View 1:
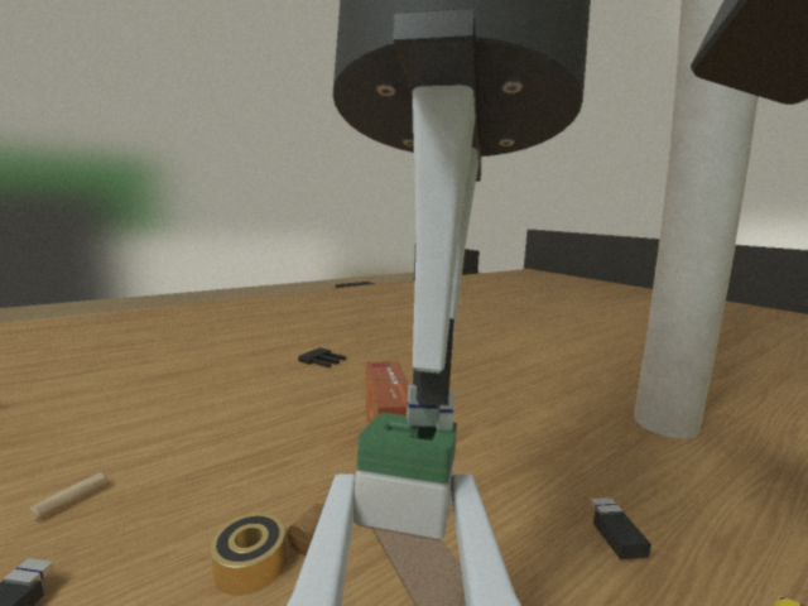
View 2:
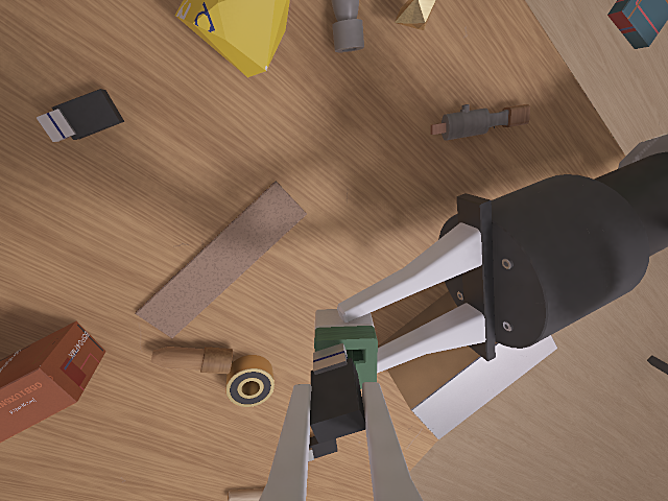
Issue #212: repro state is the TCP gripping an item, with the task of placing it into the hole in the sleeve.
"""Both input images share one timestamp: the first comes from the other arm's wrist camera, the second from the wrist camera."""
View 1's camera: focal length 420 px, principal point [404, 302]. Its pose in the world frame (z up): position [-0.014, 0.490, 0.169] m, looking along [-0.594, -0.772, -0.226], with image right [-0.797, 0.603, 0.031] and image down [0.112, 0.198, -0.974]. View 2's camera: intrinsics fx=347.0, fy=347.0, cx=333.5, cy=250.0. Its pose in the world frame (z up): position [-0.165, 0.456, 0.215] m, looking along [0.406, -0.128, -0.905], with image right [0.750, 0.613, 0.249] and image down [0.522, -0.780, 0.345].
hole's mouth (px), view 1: [411, 428]
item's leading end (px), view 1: [427, 423]
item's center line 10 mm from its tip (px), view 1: [429, 389]
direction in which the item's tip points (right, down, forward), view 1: [-0.06, 1.00, 0.04]
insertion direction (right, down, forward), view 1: [-0.07, 1.00, 0.01]
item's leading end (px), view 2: [333, 358]
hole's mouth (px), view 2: [346, 365]
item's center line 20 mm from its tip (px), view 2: [336, 398]
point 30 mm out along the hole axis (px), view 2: [352, 429]
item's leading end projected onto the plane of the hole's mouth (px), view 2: [333, 358]
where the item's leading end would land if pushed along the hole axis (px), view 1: [427, 425]

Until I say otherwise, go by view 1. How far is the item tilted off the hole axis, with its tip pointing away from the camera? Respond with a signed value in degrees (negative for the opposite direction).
1

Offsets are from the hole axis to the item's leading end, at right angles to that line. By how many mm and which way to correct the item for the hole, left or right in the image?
4 mm left

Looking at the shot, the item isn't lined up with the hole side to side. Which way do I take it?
Left

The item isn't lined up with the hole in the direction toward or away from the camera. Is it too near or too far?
Too far

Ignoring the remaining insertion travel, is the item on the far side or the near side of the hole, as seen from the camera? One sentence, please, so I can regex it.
It is on the far side.

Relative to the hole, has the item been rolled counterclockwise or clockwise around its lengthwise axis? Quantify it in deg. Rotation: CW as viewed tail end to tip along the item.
18 degrees counterclockwise
